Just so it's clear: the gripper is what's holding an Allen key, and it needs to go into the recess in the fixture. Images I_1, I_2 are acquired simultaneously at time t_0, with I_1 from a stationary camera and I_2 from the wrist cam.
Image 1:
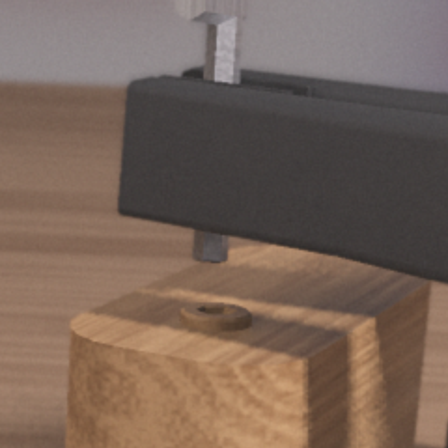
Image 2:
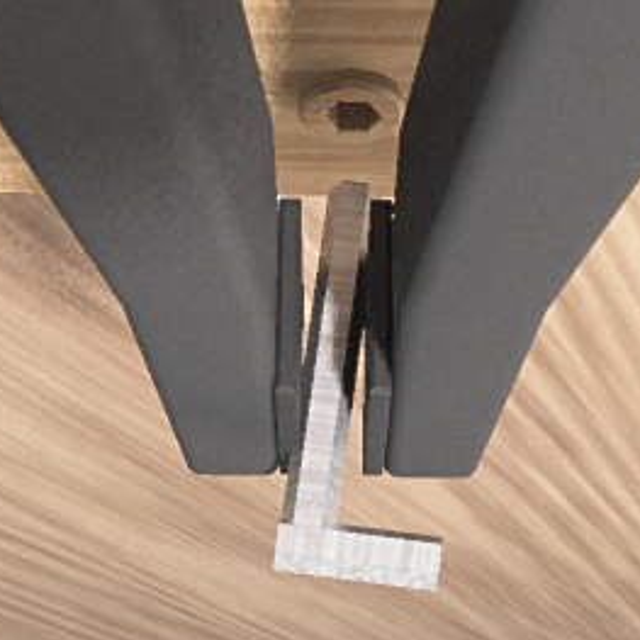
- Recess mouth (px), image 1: (216, 310)
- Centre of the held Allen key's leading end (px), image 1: (209, 261)
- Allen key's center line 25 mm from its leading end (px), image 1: (223, 52)
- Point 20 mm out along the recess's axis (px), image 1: (227, 147)
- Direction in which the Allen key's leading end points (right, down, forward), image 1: [-0.05, 0.98, 0.19]
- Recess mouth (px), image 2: (351, 117)
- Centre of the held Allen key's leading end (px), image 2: (355, 191)
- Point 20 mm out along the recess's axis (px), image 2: (349, 343)
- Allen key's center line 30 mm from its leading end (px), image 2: (305, 544)
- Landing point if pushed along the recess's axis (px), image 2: (356, 125)
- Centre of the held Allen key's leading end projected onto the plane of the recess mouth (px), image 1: (206, 309)
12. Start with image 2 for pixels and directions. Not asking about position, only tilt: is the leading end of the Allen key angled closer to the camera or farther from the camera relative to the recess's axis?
Closer
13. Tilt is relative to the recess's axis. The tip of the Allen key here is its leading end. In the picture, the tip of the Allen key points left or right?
right
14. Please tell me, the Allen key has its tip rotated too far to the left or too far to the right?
Too far to the right.
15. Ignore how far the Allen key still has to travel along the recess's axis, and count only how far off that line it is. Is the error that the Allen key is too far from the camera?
Yes
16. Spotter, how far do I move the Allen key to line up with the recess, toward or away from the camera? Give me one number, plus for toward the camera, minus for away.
+1 mm
